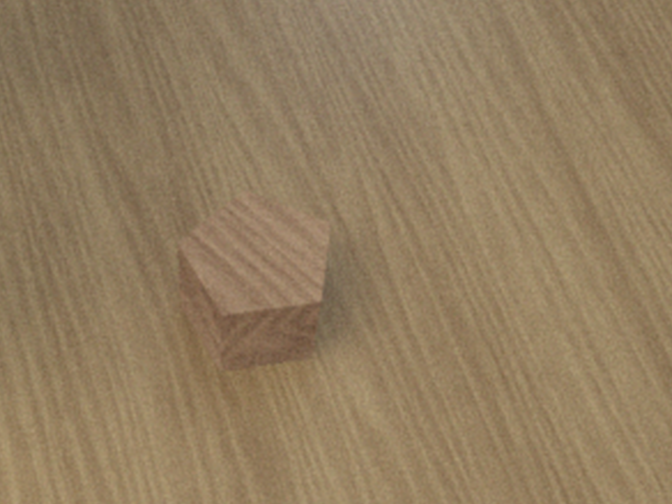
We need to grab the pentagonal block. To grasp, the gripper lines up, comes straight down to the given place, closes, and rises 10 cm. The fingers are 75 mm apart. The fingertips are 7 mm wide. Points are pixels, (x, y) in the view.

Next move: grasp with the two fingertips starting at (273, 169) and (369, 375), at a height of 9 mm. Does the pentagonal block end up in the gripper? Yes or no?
No
